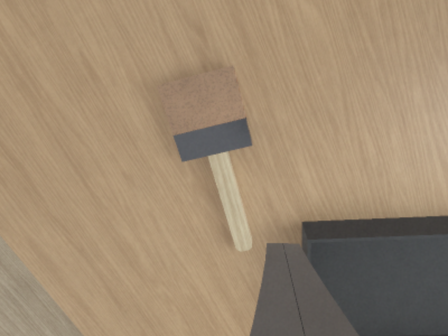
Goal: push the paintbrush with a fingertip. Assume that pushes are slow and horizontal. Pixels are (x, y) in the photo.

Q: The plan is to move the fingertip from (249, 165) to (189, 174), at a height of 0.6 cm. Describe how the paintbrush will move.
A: It slides, and turns clockwise by about 35° (seen from above).
